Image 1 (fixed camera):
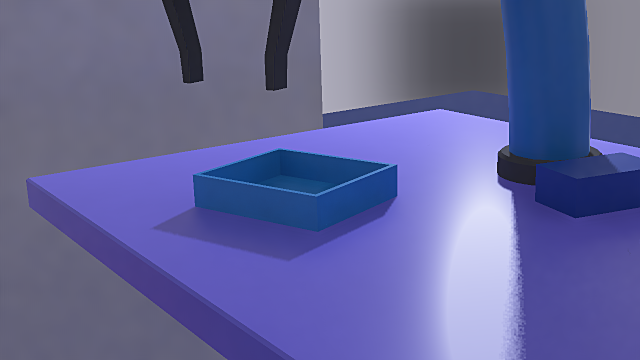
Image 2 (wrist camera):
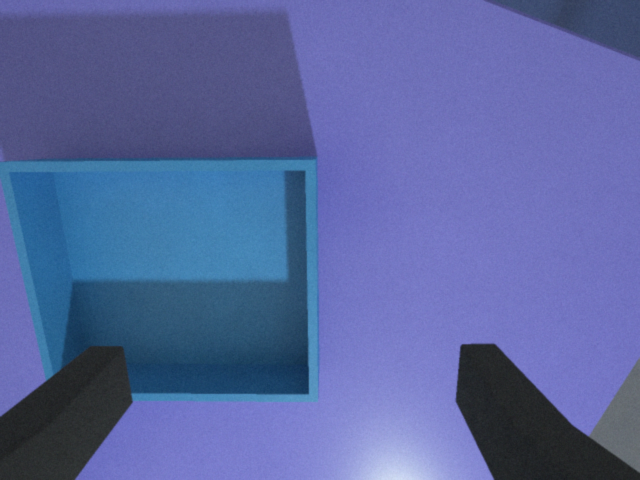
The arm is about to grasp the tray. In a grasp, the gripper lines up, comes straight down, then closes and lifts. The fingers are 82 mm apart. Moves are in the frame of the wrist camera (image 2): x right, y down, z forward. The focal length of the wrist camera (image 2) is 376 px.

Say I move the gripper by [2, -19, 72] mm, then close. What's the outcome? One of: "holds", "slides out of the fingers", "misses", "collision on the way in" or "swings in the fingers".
holds
